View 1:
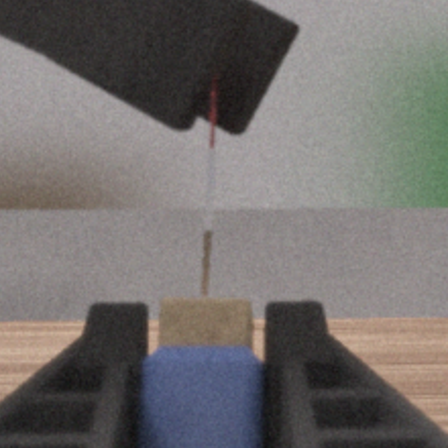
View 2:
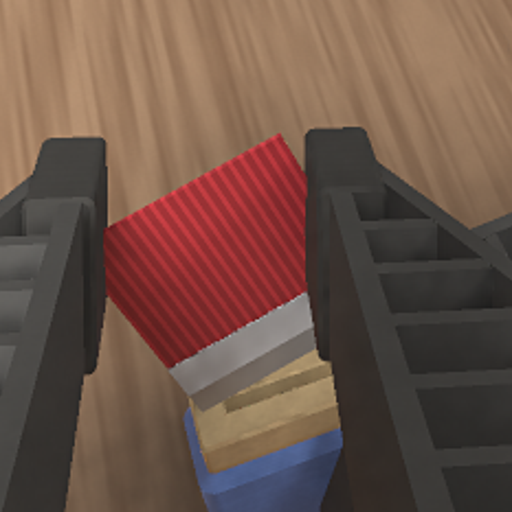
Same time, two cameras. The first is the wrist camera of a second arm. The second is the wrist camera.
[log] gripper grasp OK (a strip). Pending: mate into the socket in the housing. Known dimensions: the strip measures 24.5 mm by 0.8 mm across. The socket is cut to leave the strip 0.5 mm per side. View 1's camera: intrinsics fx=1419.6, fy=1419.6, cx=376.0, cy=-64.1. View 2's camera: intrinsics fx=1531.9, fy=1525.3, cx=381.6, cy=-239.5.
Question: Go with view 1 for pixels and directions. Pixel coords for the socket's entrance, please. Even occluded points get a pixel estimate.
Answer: [211, 310]

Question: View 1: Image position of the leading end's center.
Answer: [206, 264]

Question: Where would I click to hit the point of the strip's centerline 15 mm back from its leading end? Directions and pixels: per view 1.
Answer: [211, 150]

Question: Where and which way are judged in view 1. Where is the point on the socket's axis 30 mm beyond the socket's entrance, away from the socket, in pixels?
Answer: [221, 63]

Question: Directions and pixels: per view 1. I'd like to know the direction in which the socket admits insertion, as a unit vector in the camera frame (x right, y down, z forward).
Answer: [0.00, 0.94, -0.33]

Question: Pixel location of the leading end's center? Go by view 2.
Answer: [294, 357]

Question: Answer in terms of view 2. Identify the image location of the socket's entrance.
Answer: [326, 368]

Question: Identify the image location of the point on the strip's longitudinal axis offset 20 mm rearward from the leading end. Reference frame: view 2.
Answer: [230, 266]

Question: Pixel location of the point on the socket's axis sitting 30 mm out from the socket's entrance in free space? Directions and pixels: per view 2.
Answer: [287, 208]

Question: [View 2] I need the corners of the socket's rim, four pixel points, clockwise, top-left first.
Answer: [223, 398], [422, 326], [427, 338], [226, 411]

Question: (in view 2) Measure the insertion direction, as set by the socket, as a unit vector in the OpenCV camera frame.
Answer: [0.12, 0.81, 0.57]

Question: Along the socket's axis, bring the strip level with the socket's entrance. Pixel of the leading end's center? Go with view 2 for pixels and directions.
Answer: [301, 385]

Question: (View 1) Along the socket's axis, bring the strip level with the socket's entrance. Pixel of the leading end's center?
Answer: [204, 313]

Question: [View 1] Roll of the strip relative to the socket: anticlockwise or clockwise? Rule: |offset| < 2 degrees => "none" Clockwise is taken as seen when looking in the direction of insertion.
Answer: Anticlockwise

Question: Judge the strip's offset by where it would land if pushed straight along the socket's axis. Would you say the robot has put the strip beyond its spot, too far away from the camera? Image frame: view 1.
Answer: Yes

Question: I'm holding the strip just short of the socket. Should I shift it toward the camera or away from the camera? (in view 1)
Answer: I should shift it toward the camera.

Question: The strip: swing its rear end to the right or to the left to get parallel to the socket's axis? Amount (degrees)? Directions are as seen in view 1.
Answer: 0 degrees

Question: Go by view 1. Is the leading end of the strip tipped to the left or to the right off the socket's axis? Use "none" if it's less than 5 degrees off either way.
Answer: none

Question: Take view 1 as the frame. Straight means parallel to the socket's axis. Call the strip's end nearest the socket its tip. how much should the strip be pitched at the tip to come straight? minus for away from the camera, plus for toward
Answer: -12°

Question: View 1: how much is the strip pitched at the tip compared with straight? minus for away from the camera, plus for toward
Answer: +12°

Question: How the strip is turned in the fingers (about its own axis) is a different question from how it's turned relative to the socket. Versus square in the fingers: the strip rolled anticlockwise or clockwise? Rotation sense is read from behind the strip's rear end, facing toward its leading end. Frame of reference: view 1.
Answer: Anticlockwise

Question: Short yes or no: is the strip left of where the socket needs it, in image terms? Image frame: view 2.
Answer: Yes

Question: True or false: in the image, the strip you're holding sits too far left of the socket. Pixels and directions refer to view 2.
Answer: True
